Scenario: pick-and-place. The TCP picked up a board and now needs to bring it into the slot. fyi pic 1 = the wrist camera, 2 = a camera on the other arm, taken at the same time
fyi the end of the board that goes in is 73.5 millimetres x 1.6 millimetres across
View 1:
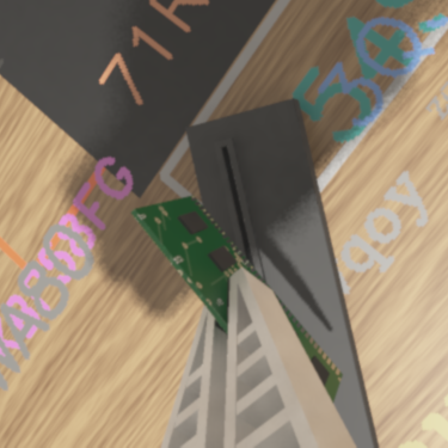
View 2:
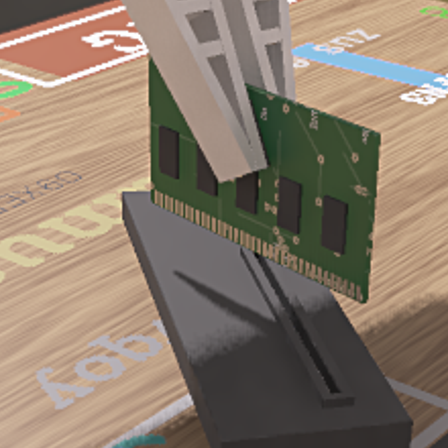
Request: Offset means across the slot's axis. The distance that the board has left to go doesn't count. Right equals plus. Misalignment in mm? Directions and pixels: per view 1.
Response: 9.9 mm
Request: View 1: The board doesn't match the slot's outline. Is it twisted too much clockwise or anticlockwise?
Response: anticlockwise
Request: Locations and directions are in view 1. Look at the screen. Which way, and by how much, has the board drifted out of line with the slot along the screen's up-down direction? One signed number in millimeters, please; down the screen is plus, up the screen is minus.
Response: +7.4 mm
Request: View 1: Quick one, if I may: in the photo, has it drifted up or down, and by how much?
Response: Down, 7.4 mm
